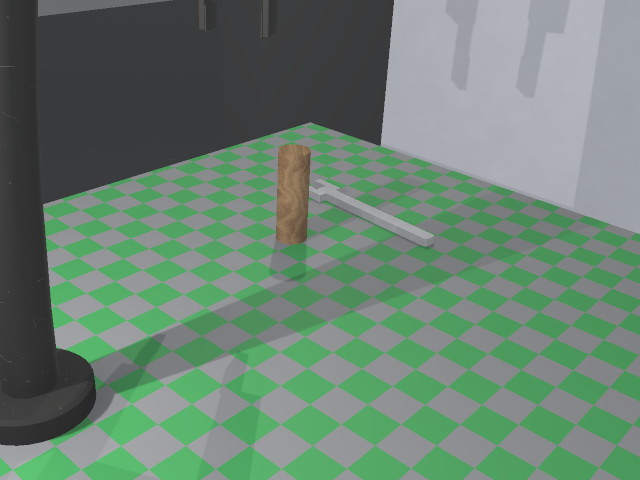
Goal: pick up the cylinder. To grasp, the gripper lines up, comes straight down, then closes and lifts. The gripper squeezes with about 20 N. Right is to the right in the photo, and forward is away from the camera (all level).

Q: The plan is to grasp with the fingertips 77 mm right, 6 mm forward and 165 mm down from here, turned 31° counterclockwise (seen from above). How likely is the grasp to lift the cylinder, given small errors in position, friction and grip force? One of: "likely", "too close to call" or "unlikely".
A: unlikely
